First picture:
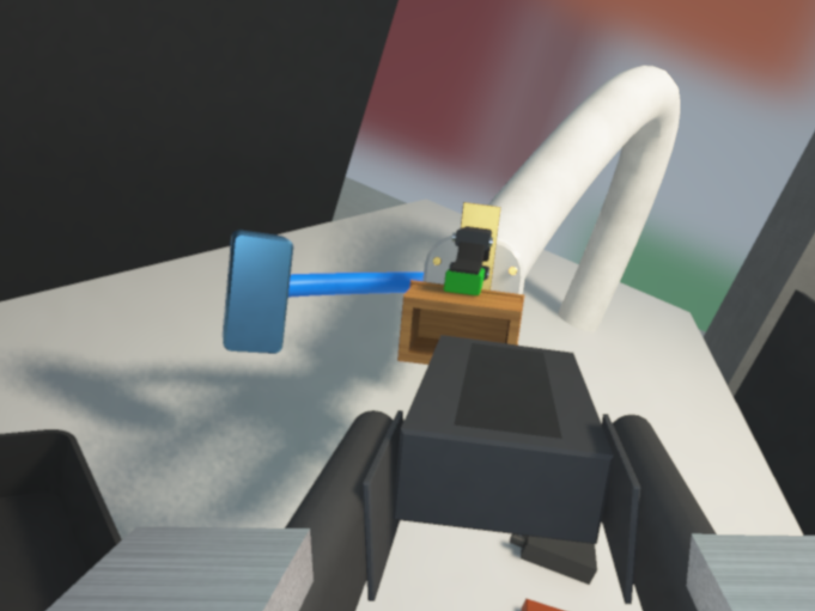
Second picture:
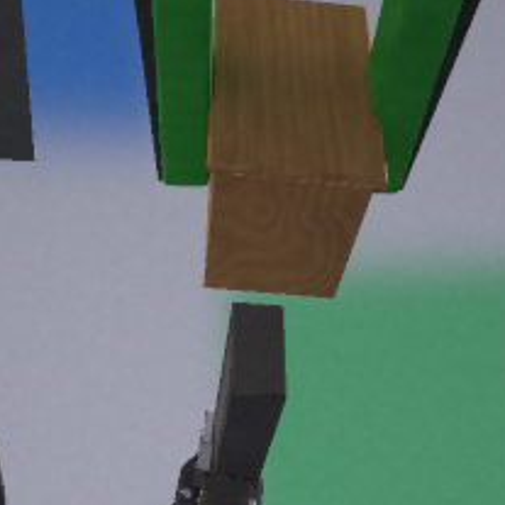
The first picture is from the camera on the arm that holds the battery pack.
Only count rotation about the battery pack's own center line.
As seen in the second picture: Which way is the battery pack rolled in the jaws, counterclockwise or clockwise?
counterclockwise

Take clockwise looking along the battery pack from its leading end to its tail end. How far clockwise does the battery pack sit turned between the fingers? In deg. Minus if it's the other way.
-7

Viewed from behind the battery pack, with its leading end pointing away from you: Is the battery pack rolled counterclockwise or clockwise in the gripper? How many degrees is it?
clockwise, 7°
